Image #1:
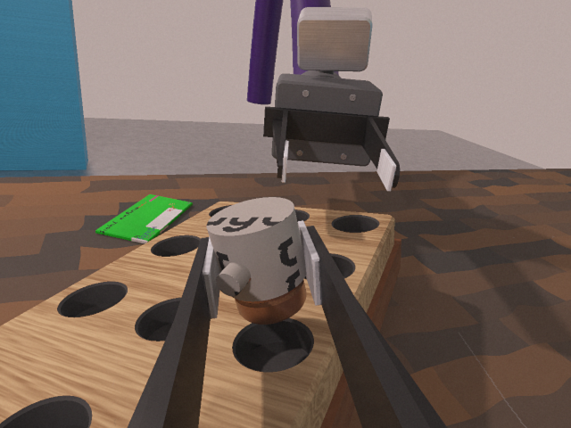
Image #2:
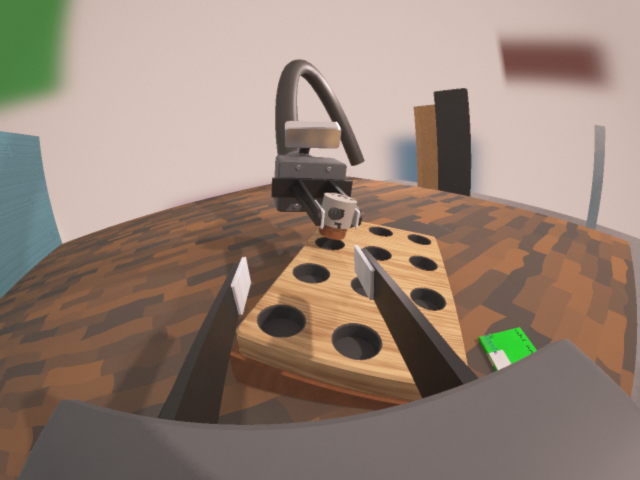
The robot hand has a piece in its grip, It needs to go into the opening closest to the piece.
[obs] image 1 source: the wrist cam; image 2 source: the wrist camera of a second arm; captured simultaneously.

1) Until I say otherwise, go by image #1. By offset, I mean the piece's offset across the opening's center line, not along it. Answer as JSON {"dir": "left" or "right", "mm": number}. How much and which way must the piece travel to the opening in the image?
{"dir": "left", "mm": 1.2}
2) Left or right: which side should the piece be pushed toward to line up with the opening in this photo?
left
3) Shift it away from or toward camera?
Toward
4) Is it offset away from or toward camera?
Away
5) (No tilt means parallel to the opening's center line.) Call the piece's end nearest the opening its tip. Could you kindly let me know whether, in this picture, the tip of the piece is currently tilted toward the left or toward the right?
The tip is tilted toward the right.
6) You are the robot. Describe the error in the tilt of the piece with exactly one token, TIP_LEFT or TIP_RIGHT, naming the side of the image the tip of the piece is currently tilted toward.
TIP_RIGHT
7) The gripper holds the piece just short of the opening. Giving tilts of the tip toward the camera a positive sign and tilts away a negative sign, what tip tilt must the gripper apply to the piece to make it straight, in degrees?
+1.6°
